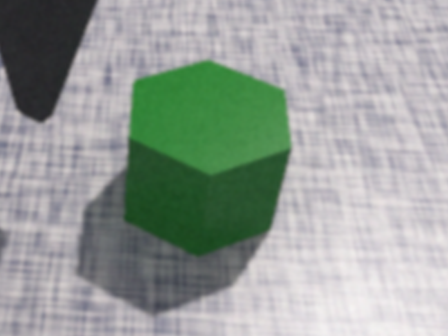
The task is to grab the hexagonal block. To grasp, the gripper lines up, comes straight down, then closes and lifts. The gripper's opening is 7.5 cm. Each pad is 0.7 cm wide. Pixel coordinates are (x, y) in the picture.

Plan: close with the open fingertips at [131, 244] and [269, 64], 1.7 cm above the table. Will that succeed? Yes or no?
Yes
